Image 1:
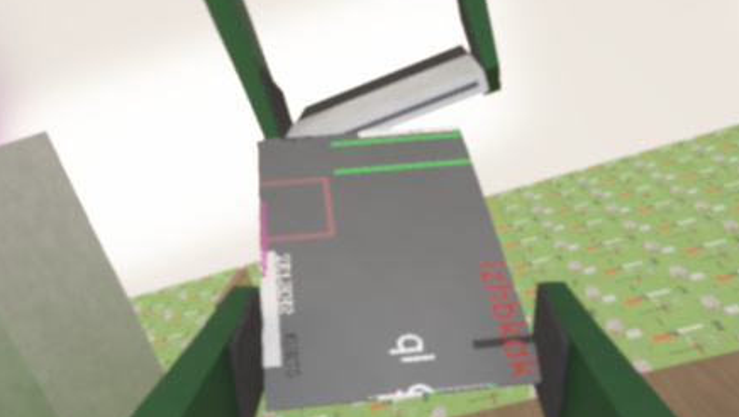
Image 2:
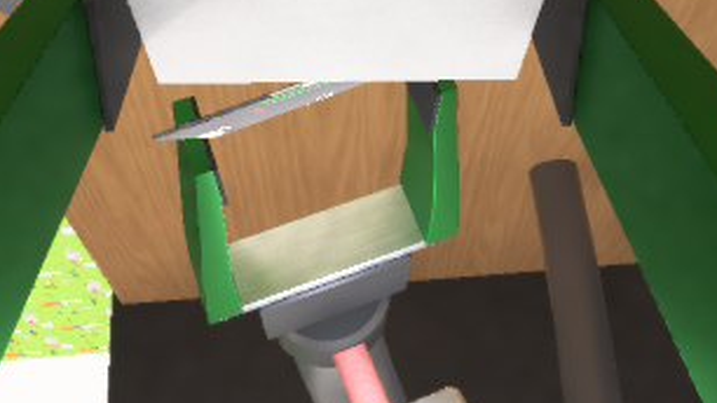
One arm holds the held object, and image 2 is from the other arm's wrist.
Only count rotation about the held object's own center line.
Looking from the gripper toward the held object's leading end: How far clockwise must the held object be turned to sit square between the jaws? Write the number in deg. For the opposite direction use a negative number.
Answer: -2
